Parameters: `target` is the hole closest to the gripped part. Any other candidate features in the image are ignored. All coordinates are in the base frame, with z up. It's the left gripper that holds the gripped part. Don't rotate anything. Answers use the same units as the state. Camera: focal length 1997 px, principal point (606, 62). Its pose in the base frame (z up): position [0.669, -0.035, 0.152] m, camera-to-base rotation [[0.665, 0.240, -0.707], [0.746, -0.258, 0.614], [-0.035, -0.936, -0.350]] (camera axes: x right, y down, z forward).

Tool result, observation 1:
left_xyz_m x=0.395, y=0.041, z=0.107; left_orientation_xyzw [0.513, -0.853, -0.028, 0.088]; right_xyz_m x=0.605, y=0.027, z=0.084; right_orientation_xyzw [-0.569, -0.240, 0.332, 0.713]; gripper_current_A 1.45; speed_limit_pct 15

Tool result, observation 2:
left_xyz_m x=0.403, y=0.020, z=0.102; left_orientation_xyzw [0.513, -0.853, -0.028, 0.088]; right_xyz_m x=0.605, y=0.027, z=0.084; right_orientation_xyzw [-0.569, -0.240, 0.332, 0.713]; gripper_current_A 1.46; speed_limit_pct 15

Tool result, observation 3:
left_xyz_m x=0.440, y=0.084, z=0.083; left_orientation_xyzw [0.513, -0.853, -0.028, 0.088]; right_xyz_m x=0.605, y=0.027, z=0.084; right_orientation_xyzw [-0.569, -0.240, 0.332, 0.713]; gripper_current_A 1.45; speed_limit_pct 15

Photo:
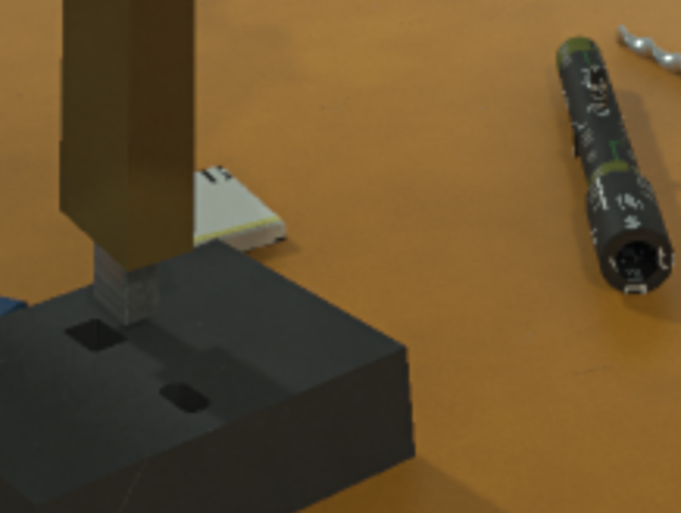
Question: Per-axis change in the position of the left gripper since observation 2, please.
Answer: x=0.037, y=0.064, z=-0.019
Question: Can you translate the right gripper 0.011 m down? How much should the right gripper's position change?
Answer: x=0.000, y=0.000, z=-0.011
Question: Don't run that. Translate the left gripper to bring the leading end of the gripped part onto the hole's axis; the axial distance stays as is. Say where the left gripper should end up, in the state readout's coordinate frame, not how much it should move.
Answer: x=0.440, y=0.079, z=0.083
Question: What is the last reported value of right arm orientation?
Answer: [-0.569, -0.240, 0.332, 0.713]
